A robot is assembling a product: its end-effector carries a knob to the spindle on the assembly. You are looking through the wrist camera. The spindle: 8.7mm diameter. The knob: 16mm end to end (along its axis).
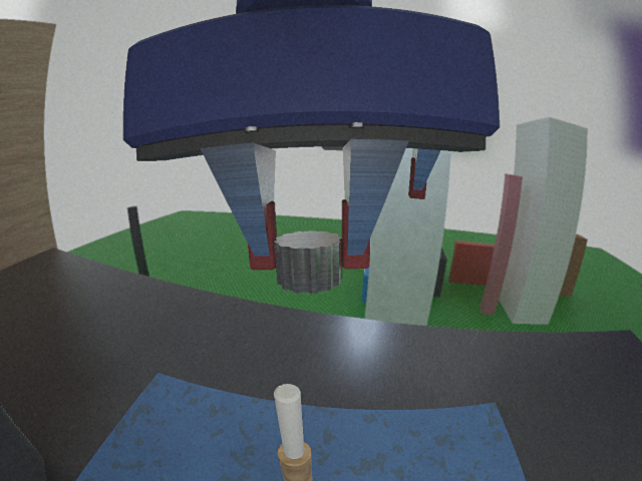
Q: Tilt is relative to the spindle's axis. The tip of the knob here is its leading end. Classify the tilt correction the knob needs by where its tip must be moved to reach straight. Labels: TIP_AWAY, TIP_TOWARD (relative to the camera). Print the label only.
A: TIP_AWAY
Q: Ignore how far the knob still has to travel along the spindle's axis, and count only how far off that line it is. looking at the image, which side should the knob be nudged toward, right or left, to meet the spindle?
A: left
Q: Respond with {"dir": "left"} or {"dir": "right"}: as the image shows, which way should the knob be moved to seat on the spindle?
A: {"dir": "left"}
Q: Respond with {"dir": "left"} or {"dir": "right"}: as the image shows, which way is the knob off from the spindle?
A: {"dir": "right"}
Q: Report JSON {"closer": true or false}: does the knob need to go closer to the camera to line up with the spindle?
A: {"closer": true}
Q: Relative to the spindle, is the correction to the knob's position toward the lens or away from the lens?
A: Toward the lens
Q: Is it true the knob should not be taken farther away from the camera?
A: Yes
